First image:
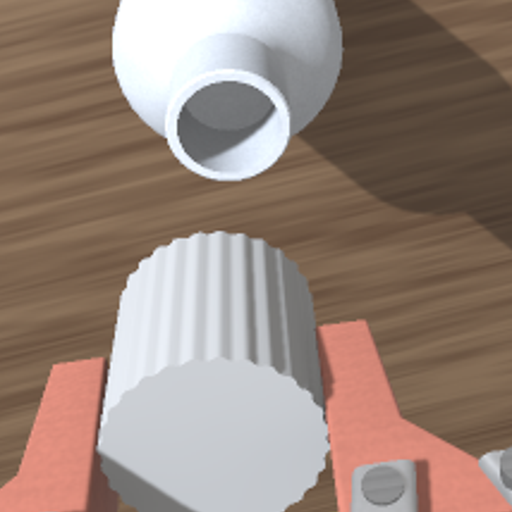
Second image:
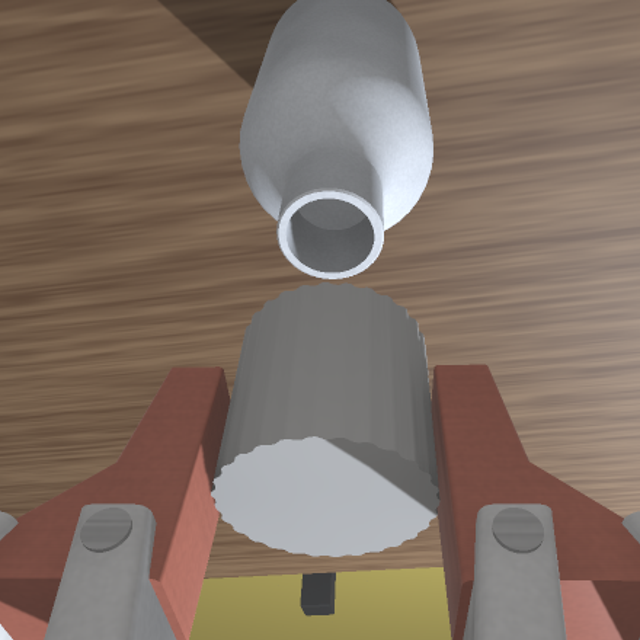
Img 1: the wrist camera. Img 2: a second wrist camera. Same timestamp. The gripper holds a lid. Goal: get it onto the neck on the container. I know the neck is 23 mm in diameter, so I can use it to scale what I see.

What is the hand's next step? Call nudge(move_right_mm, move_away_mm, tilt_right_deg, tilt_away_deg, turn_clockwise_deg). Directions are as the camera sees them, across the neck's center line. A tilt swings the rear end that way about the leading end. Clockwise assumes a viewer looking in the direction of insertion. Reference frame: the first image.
nudge(1.8, -8.1, 0, 0, 0)
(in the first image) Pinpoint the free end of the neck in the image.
(229, 127)
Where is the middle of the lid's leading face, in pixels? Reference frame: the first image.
(217, 312)
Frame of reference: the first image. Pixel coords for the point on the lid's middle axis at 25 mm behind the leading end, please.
(215, 442)
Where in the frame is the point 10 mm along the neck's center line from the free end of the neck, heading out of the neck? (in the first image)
(229, 154)
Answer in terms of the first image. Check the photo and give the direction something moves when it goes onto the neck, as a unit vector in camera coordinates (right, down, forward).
[-0.09, -0.41, 0.91]
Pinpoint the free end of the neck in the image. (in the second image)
(330, 237)
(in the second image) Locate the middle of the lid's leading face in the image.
(334, 353)
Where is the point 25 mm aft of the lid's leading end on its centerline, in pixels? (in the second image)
(326, 497)
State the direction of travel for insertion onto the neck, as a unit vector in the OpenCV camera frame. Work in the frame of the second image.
[0.02, -0.71, 0.70]
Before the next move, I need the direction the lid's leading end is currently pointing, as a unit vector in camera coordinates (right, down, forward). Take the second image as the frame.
[0.02, -0.71, 0.70]
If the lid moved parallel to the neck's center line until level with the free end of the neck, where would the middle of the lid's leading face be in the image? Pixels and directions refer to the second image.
(342, 205)
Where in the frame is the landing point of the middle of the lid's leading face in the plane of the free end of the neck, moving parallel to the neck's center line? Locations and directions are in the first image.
(218, 166)
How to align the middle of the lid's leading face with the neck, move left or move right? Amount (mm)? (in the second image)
left, 2.2 mm
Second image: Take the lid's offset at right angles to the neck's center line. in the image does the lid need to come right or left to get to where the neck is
left
